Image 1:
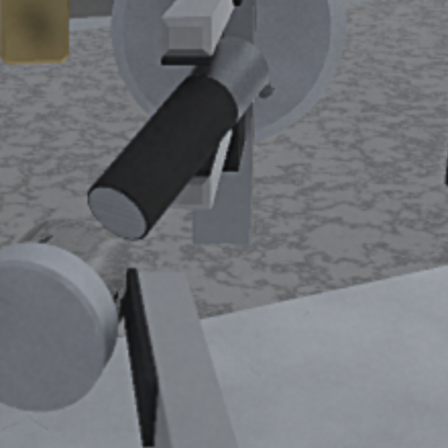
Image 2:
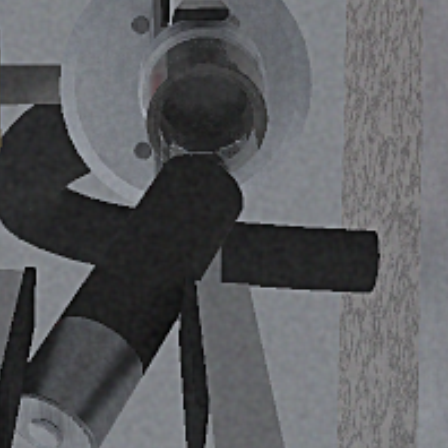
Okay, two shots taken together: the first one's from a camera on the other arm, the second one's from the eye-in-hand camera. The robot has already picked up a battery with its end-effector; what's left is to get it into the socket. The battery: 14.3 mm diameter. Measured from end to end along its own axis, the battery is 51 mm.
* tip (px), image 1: (116, 213)
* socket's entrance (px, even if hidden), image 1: (72, 278)
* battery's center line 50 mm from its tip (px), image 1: (240, 64)
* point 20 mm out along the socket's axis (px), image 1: (104, 238)
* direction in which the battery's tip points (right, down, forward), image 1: [-0.55, 0.68, -0.48]
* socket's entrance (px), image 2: (206, 123)
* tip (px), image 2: (202, 189)
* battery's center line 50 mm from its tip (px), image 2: (47, 429)
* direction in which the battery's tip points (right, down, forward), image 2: [0.44, -0.72, 0.54]
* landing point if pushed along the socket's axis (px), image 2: (195, 123)
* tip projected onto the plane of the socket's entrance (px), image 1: (72, 267)
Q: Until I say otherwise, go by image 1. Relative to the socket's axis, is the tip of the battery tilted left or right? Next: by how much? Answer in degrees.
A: left, 18.8 degrees
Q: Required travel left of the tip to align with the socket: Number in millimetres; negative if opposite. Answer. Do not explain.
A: 0.1
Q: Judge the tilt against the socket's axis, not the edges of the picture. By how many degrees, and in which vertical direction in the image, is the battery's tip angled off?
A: 25.5° down
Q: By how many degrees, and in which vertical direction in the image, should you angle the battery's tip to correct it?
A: 25.5° up
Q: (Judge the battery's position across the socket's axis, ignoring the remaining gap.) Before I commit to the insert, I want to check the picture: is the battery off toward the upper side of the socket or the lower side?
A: It's off toward the upper side in the picture.
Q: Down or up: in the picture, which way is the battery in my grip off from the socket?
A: up
